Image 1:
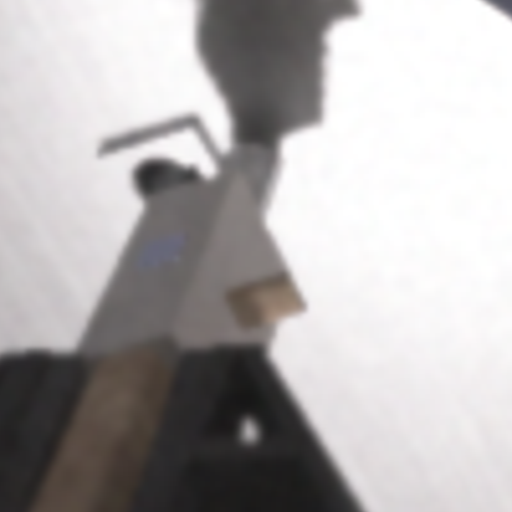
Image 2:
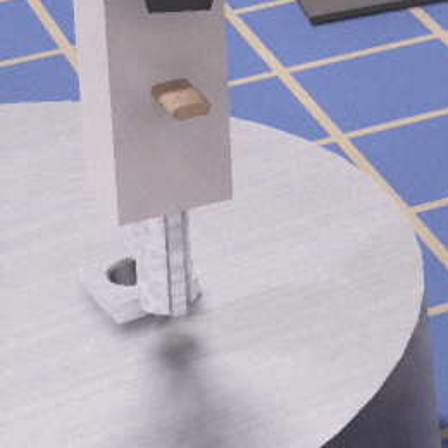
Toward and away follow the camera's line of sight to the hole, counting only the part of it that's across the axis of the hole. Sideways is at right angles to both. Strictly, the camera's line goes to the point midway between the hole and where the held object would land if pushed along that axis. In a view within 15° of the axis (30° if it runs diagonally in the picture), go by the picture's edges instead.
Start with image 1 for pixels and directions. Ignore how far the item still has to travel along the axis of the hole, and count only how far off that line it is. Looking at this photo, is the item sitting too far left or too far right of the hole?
It's sitting too far right.

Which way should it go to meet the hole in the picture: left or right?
Left

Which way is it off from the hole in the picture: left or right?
Right

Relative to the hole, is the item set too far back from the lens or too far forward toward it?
Too far forward toward the lens, 5.3 mm.

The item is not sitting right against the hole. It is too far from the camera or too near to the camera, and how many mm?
Too near to the camera, by 5.3 mm.

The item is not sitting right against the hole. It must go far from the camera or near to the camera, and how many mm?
Far from the camera, by 5.3 mm.

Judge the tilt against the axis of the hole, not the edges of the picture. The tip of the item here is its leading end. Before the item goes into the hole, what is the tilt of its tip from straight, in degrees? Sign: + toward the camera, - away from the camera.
-5°

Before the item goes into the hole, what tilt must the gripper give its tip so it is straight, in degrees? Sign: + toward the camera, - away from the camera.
+5°

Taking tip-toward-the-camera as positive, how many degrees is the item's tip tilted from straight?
-5 degrees
